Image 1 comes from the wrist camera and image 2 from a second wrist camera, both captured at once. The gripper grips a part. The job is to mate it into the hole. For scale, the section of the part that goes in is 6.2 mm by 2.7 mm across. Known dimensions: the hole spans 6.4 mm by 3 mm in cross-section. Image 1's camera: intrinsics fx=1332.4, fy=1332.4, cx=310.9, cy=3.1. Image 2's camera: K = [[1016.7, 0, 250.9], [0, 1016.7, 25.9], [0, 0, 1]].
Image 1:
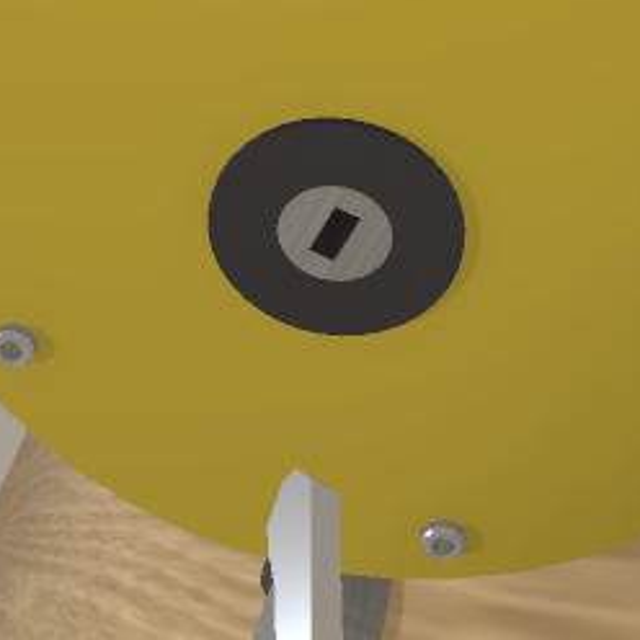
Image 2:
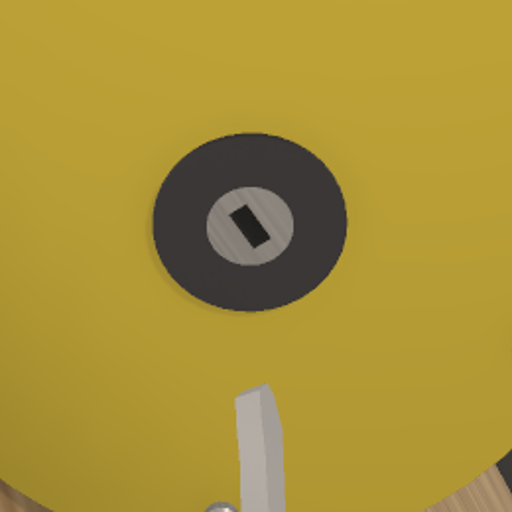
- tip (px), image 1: [302, 482]
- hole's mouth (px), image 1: [334, 234]
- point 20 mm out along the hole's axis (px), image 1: [313, 363]
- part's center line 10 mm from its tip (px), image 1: [301, 580]
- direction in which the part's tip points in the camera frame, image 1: [0.00, -0.41, 0.91]
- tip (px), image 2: [258, 393]
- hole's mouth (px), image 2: [250, 226]
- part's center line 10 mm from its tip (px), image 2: [259, 467]
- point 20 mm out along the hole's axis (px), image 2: [253, 305]
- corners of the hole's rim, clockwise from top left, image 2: [228, 214], [246, 203], [271, 238], [253, 248]
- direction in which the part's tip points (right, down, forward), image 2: [0.00, -0.41, 0.91]
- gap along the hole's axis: 35.0 mm
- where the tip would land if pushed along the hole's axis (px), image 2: [251, 233]
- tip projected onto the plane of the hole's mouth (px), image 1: [343, 228]

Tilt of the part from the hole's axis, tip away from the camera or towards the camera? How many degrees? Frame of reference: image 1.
away, 3°

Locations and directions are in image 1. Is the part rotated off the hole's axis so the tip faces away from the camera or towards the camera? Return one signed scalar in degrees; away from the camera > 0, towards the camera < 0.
3

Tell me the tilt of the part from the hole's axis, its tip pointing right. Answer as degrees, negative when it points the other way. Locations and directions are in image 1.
-6

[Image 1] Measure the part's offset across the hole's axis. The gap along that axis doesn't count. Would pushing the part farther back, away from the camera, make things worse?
No

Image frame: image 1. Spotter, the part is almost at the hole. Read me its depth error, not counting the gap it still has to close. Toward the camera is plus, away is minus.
+0.9 mm

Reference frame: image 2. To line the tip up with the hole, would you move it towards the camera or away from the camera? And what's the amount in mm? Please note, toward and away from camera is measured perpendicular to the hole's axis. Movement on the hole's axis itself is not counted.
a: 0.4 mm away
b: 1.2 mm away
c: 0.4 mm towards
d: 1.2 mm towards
d

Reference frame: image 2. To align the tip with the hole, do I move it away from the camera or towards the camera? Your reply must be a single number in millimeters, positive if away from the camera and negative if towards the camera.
-1.2
